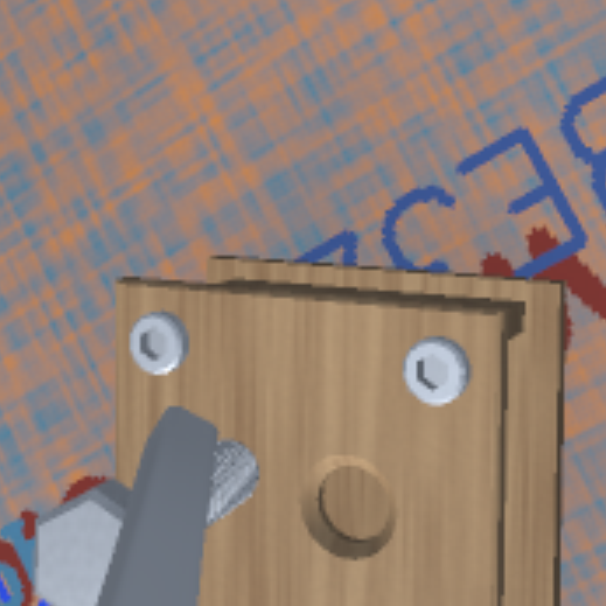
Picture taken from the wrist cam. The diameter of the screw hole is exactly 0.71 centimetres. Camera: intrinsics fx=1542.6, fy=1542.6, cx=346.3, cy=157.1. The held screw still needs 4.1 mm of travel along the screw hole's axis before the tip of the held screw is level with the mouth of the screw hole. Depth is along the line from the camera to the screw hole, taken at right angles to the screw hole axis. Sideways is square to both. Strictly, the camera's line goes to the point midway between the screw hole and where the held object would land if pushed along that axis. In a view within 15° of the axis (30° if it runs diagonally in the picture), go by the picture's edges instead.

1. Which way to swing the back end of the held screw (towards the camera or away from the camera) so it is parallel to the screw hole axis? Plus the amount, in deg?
away, 8°

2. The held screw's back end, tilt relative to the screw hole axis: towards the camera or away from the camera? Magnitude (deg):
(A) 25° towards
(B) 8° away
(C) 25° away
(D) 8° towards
D

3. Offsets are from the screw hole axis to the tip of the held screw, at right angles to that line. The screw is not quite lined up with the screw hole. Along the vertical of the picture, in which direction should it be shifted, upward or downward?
Downward

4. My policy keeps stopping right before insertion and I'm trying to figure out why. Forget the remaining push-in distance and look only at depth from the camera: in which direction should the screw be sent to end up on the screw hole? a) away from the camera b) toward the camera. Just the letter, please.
b
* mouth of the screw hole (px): [347, 507]
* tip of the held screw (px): [229, 470]
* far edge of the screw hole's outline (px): [318, 523]
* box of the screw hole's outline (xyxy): [312, 468, 383, 545]
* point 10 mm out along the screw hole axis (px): [299, 538]
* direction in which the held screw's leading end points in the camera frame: [0.26, -0.03, 0.96]
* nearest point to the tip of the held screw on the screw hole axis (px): [328, 519]
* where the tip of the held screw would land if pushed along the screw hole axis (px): [250, 460]
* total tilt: 9°
